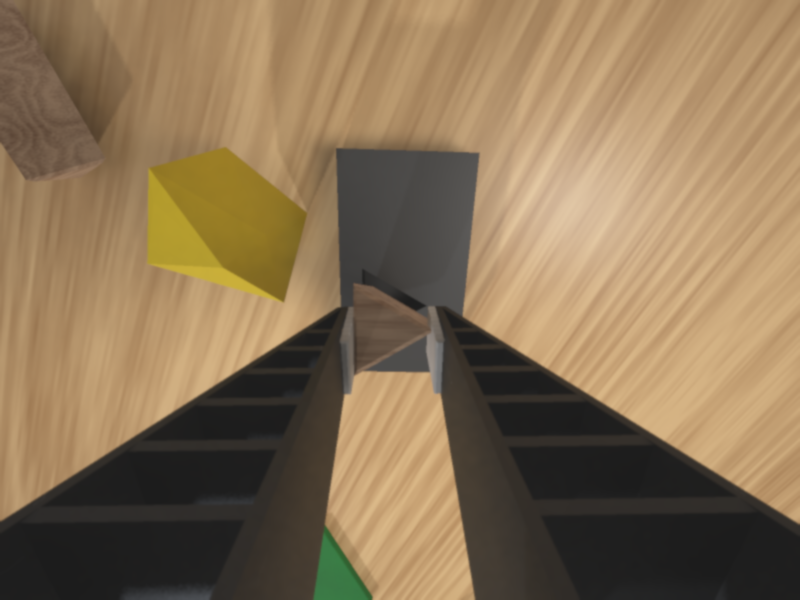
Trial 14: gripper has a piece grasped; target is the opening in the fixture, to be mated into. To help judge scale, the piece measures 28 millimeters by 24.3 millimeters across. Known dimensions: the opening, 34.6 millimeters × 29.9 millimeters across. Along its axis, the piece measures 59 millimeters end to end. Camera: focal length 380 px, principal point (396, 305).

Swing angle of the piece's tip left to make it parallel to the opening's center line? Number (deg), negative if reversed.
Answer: 4
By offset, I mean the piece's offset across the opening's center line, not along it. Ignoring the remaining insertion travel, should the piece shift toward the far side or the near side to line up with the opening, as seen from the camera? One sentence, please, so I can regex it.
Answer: It should shift toward the near side.
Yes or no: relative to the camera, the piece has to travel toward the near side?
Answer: Yes
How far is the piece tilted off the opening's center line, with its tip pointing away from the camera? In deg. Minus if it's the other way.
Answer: 20
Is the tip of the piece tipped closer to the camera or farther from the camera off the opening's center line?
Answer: farther
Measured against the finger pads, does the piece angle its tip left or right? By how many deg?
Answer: right, 3 deg
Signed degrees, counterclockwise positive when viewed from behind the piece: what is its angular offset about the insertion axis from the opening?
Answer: +2
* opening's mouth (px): (384, 304)
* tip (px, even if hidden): (391, 317)
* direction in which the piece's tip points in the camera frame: [0.04, -0.03, 1.00]
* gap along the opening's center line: 6 mm
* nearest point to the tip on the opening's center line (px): (383, 310)
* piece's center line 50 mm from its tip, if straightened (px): (391, 380)
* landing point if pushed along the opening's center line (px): (391, 312)
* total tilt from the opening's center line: 21 deg
